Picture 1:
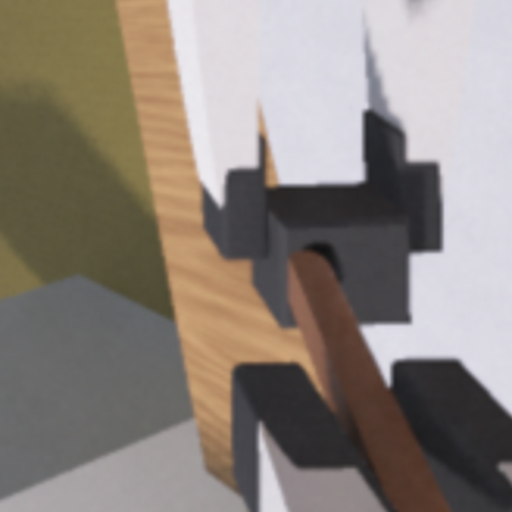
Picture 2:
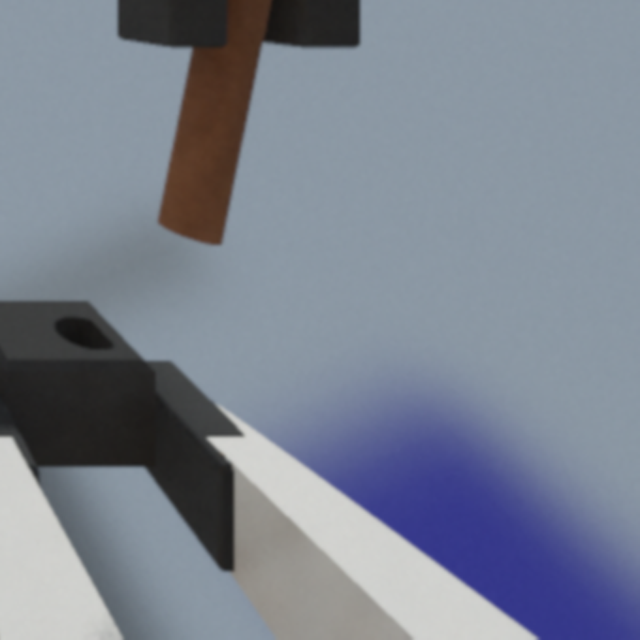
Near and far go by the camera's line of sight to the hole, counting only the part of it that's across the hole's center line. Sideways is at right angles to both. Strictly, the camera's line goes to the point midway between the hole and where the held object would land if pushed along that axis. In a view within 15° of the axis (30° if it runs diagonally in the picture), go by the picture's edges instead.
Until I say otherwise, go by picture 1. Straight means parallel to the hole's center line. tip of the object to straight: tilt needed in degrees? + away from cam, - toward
-7°
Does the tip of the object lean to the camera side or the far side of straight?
It leans to the far side, by 7°.
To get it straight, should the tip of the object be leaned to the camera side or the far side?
Lean it 7° to the camera side.
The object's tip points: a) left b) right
b
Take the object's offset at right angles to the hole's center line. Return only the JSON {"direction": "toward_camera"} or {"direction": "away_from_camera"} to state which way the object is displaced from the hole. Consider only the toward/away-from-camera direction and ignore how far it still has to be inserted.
{"direction": "toward_camera"}
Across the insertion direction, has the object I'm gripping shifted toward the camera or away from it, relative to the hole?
It has shifted toward the camera.
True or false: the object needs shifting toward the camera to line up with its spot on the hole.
False
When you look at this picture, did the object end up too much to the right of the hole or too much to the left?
left
